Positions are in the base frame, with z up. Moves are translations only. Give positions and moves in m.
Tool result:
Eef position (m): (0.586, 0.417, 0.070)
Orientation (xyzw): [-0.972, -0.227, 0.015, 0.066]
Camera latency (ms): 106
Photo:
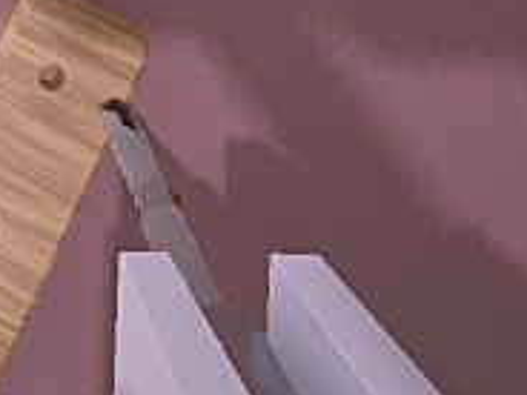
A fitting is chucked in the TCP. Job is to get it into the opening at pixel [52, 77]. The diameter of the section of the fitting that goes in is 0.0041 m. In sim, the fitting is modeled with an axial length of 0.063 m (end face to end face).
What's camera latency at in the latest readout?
106 ms
